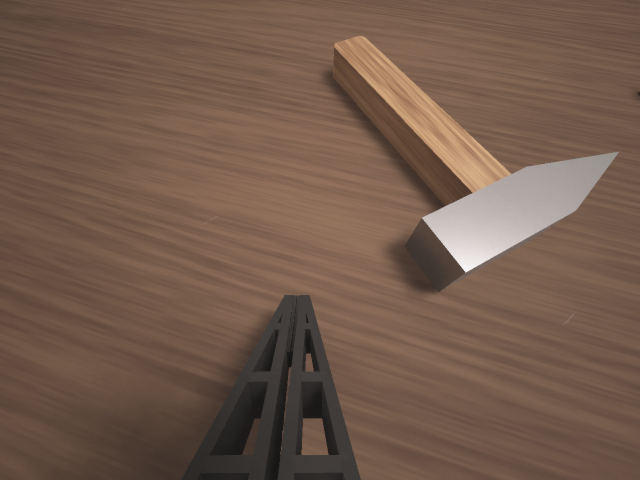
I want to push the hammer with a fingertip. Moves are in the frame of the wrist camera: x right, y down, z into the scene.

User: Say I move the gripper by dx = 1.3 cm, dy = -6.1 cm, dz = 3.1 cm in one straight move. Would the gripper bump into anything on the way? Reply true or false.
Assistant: false

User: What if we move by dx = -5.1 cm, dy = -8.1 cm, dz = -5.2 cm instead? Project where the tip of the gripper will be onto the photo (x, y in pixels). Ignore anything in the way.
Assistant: (69, 20)

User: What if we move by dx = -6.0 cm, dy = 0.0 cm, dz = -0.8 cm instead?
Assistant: (147, 306)
